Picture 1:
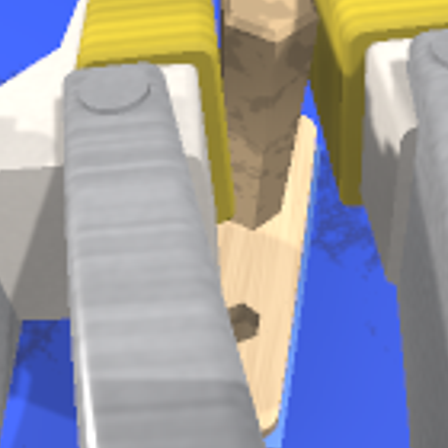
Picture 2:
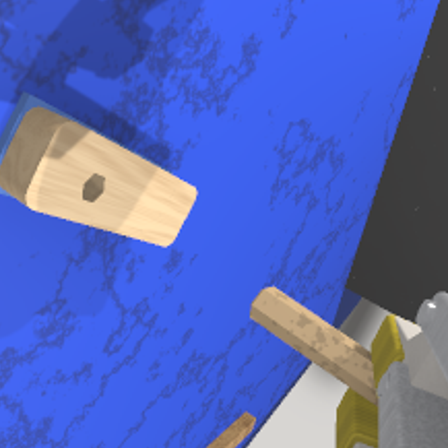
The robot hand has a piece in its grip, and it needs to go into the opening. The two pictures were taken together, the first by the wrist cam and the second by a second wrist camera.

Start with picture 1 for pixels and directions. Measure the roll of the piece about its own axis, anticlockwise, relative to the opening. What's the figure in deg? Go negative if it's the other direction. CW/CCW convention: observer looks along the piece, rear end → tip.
15
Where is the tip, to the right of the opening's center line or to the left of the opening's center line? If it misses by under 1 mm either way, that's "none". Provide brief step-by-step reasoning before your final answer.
Tip at x=249, y=201, opening at x=239, y=322
Gap along the axis ≈ 66.3 mm
Pushed straight in, it lands at x=257, y=321
Its miss has a component of 17.6 px to the right
Scale that way ≈ 4.42 px/mm
Offset = 17.6 / 4.42 = 4.0 mm
So: Right
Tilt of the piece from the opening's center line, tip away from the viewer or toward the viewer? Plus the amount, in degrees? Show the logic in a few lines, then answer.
Tip at x=249, y=201
30 mm back along its center line: x=260, y=93
If it were straight, that would be at x=241, y=86
The difference has a component of 9.2 px toward the viewer
At about 7.65 px/mm, that's 9.2 / 7.65 = 1.2 mm
Its rear end leans asin(1.2 / 30) = 2° that way, so its tip points away from the viewer
So: 2° away
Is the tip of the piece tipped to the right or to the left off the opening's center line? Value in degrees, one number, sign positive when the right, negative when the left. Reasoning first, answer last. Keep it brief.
Tip at x=249, y=201
30 mm back along its center line: x=260, y=93
If it were straight, that would be at x=241, y=86
The difference has a component of 17.5 px to the right
At about 9.17 px/mm, that's 17.5 / 9.17 = 1.9 mm
Its rear end leans asin(1.9 / 30) = 4° that way, so its tip points to the left
So: -4
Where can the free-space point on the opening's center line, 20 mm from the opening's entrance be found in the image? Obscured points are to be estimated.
x=235, y=297
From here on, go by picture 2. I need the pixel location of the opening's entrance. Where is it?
x=93, y=188
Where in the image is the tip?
x=259, y=300
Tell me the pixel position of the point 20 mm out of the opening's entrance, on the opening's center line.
x=135, y=212
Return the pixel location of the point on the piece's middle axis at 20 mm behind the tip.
x=324, y=345
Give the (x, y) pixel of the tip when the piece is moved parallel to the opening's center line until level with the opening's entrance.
x=90, y=200
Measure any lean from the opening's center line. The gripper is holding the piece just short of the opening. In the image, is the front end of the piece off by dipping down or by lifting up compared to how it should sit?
up
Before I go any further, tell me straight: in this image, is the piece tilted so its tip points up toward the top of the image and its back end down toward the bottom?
Yes
